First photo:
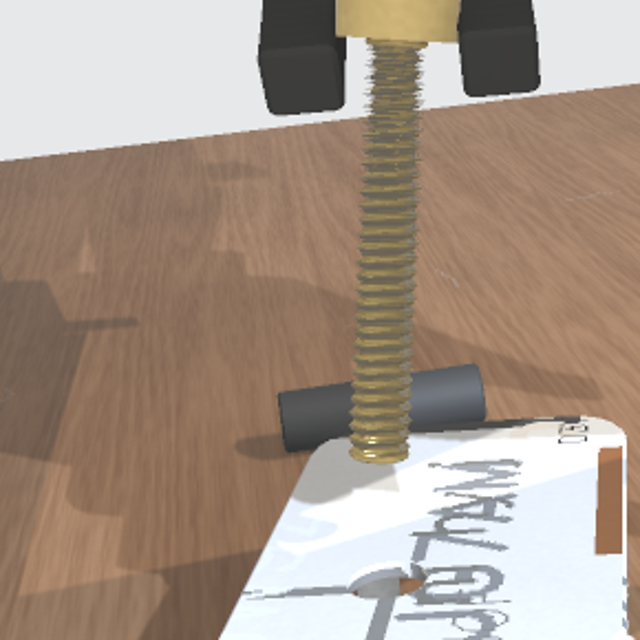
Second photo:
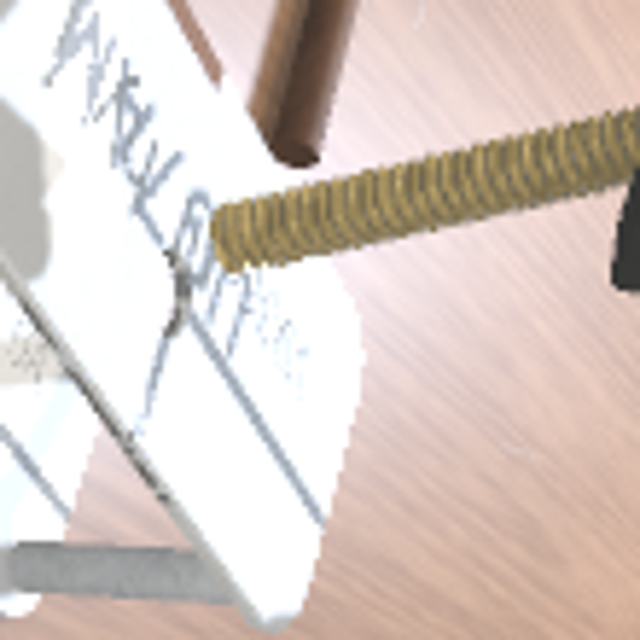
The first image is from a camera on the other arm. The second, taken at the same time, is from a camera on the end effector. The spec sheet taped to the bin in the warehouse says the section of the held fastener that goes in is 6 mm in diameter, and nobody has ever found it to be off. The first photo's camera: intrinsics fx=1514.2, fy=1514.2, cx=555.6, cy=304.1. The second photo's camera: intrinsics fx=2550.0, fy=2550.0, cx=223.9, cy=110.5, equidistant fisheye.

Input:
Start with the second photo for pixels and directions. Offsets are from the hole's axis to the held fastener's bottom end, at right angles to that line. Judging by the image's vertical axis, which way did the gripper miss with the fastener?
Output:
Up

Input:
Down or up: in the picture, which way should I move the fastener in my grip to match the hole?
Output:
down

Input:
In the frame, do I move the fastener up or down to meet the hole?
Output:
down

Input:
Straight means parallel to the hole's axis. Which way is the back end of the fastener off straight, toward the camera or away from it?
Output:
Toward the camera, by 2°.

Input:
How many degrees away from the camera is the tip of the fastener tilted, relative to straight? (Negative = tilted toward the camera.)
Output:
2°

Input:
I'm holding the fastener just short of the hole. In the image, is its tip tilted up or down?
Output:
Down

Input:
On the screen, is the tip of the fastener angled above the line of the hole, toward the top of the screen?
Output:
No

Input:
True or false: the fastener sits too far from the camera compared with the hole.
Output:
False

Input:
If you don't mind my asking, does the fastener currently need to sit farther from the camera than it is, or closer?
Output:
farther

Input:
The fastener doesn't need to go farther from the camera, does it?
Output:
Yes, it does.
